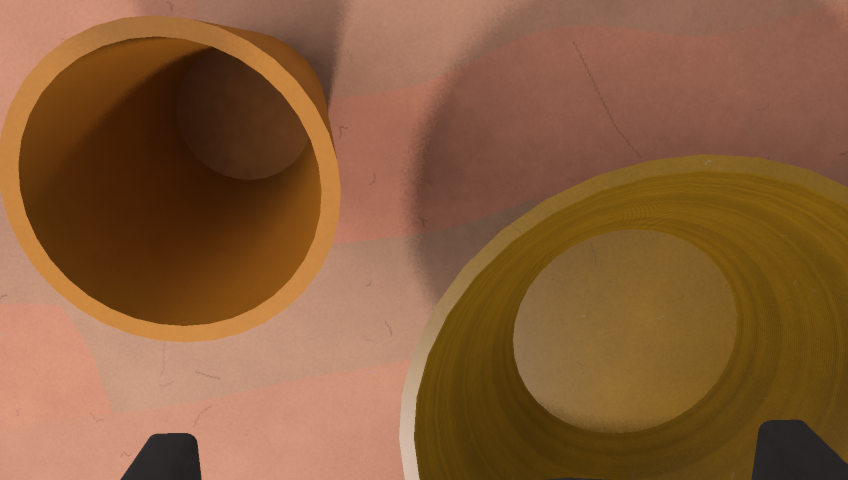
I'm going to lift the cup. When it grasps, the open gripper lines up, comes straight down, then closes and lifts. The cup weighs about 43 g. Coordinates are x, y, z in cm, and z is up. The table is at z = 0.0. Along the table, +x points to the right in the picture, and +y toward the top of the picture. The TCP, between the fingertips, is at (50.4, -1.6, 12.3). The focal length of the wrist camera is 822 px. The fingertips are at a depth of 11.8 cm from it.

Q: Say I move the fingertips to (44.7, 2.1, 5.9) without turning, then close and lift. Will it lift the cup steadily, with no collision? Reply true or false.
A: true

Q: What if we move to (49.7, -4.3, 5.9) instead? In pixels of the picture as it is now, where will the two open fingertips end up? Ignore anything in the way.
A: (248, 409) and (594, 402)
